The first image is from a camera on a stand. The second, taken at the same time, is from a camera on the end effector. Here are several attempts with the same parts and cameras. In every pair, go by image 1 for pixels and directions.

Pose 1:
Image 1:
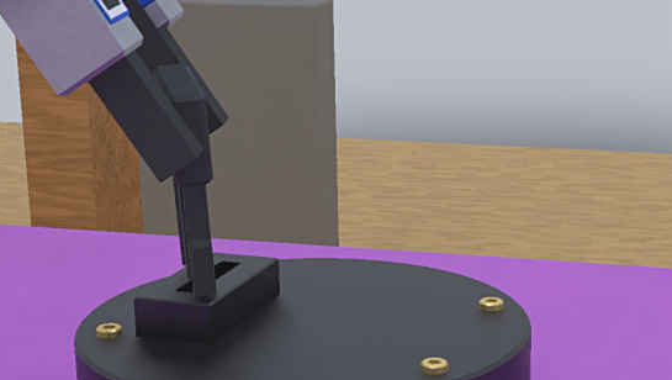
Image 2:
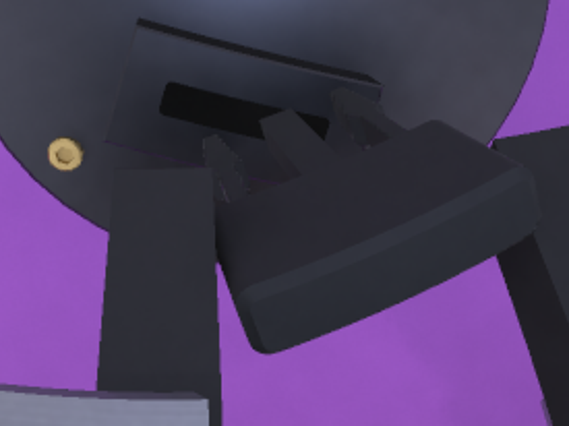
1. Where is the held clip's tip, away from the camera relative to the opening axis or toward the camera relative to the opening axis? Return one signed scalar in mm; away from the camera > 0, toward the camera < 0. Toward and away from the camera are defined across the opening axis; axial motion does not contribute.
-4

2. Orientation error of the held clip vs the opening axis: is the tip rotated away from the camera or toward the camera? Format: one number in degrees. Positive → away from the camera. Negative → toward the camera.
5

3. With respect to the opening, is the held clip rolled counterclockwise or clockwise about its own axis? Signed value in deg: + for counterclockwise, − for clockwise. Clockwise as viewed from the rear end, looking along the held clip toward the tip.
34

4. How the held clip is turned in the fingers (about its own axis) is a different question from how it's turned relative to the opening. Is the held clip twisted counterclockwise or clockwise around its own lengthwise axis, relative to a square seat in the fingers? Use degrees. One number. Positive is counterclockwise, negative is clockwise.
16
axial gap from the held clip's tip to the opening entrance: 1 mm

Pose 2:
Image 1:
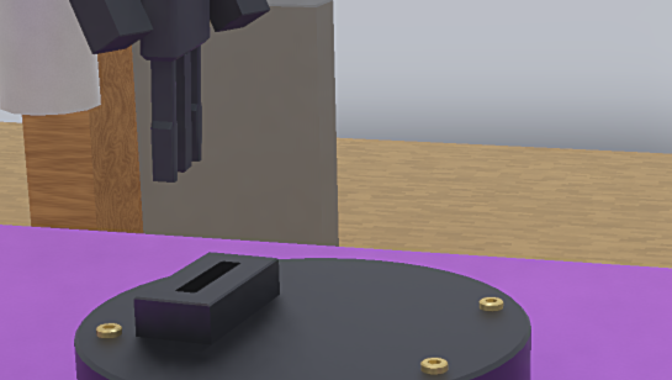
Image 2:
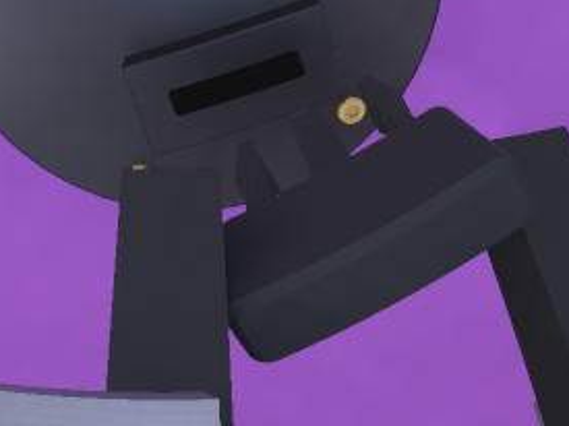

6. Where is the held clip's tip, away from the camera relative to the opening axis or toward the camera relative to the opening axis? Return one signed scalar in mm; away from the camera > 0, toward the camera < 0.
-7

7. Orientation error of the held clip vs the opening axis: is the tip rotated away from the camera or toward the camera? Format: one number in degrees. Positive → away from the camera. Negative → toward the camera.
1

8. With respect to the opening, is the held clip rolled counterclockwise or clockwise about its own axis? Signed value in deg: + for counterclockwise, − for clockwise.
10

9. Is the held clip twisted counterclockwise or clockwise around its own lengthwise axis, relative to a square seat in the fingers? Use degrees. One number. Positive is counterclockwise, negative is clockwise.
27
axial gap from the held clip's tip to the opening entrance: 26 mm
